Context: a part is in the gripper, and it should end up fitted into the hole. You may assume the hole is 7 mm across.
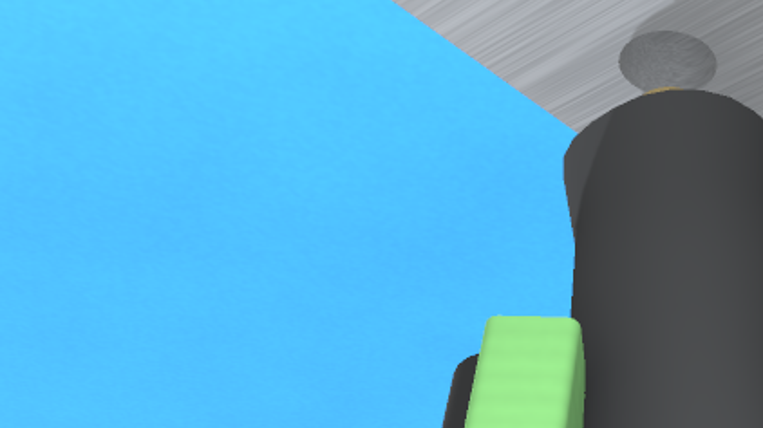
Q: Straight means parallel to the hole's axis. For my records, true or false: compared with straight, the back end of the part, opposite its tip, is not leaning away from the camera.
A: True
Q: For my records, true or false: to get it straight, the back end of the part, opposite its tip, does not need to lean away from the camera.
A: False
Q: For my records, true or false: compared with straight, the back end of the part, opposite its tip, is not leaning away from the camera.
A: True
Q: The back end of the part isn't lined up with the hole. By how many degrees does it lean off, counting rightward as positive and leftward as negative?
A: +5°
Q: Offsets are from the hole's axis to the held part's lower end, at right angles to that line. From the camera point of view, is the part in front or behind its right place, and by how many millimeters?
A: Behind, 1.4 mm
